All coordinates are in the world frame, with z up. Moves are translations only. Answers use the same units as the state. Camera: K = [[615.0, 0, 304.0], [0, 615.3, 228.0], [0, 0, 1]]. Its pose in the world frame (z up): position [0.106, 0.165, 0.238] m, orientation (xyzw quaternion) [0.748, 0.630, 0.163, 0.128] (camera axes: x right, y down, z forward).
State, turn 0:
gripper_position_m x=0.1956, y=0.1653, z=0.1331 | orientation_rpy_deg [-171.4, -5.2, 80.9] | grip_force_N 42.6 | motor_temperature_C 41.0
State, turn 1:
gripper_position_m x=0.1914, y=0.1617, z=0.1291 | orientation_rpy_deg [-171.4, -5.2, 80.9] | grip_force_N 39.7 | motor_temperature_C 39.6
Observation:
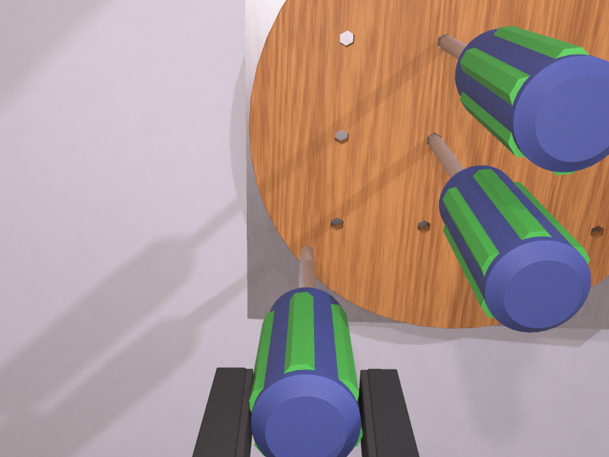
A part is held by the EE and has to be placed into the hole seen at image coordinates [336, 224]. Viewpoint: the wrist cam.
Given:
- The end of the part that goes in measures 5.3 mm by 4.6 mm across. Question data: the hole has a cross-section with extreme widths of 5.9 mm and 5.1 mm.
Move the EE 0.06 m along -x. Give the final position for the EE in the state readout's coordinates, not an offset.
x=0.1314, y=0.1617, z=0.1291
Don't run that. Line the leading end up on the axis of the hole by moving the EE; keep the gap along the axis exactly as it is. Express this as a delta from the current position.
x=-0.0044, y=0.0128, z=0.0011
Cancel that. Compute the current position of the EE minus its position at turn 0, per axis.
x=-0.0042, y=-0.0036, z=-0.0040
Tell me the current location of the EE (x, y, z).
x=0.1914, y=0.1617, z=0.1291
